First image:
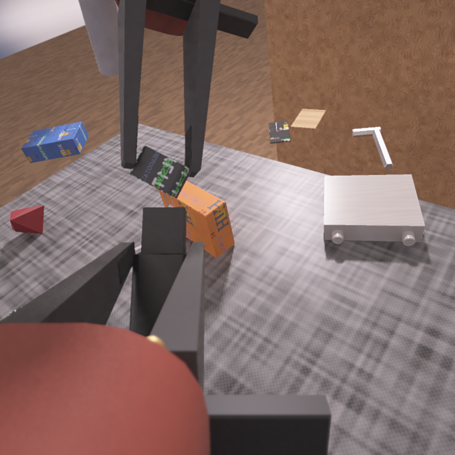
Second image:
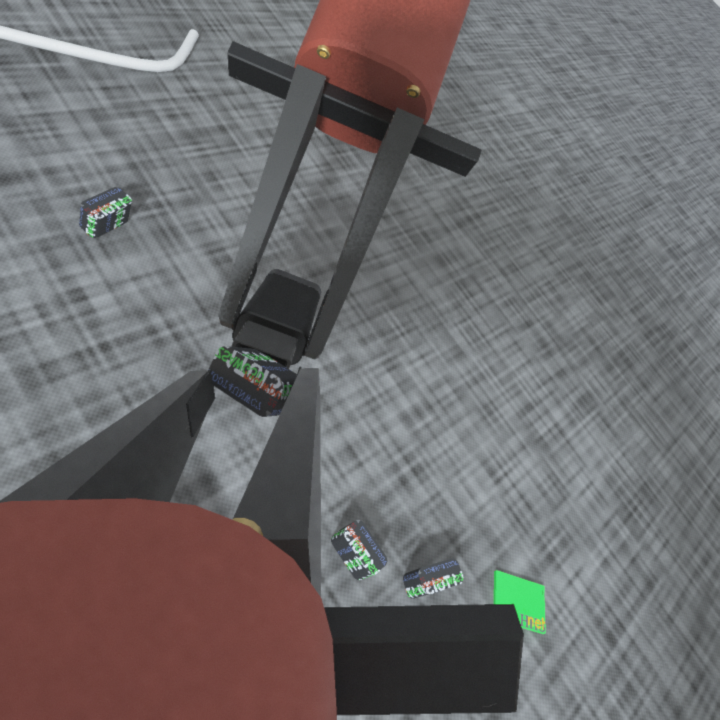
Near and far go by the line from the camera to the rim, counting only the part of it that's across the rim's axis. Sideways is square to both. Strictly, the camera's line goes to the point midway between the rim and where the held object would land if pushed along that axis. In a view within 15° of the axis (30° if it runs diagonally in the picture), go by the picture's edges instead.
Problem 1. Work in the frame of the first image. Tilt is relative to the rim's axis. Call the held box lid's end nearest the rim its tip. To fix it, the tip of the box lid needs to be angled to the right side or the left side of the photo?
It needs to be angled to the right side.

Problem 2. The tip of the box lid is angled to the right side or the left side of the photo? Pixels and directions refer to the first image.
It is angled to the left side.

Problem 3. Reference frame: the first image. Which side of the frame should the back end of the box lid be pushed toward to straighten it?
Left

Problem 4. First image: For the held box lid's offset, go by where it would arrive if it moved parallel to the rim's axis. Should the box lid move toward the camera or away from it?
toward

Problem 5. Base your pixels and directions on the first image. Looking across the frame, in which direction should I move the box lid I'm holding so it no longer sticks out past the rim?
To the right.

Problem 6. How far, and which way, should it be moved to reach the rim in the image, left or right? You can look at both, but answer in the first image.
6 mm right

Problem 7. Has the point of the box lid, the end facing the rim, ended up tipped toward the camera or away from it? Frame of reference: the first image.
Away from it

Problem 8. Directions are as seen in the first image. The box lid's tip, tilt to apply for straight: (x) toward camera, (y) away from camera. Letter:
x
